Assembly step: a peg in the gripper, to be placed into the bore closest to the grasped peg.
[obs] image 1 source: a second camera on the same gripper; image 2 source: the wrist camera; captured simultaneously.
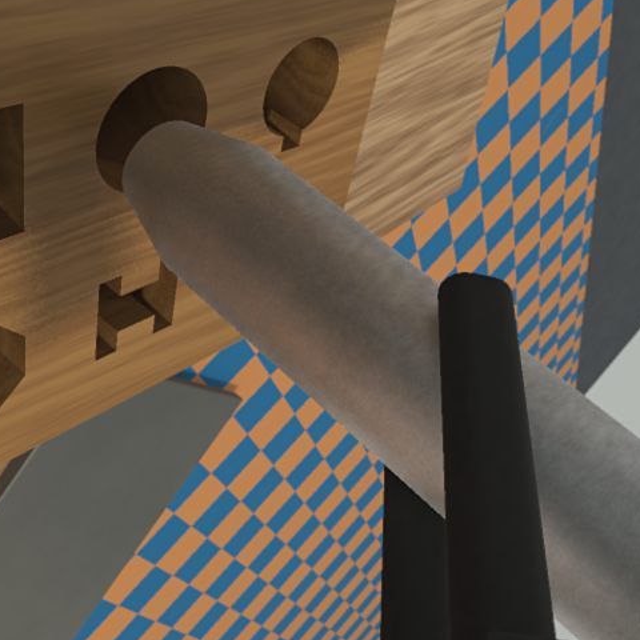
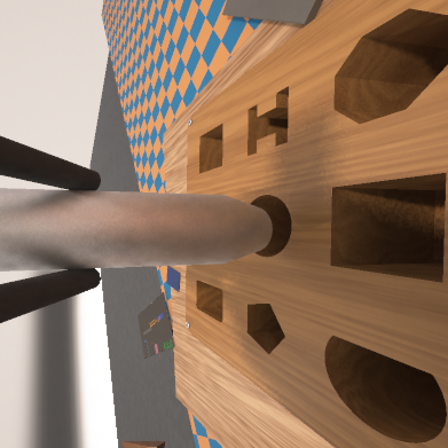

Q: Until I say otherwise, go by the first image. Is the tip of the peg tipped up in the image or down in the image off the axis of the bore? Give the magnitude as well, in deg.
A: 2° up
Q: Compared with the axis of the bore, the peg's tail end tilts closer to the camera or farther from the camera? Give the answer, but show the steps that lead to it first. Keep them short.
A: Tip at [164, 165]
50 mm back along its center line: [355, 325]
If it were straight, that would be at [368, 318]
The difference has a component of 6.0 px closer to the camera
At about 2.54 px/mm, that's 6.0 / 2.54 = 2.4 mm
Its tail end leans asin(2.4 / 50) = 3° that way, so its tip points farther from the camera
Final answer: closer
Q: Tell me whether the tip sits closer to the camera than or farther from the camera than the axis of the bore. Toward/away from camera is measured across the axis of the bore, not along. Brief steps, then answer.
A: The first image: tip at [164, 165], bore at [153, 131]
The second image: tip at [253, 229], bore at [264, 225]
Let g be the gap along the axis, d the offset away from the first image's camera, and s the offset downward in the first image
s ≈ 3.8 mm
In the first image it looks 4.7 mm out along the axis: 0.77 g + 0.64 d - 0.01 s = 4.7
In the second image it looks 1.3 mm across the axis (down is positive): -0.67 d - 0.74 s = 1.3
Solving: g = 11.3 mm, d = -6.1 mm
Final answer: closer
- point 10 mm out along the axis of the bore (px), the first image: [189, 157]
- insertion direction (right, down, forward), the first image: [-0.74, -0.56, 0.37]
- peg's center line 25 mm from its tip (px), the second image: [197, 229]
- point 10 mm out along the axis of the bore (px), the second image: [243, 225]
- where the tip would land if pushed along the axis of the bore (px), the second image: [278, 229]
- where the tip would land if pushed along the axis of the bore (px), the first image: [123, 135]
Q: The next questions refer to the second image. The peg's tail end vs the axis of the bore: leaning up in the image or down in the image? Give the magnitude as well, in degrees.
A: 0°
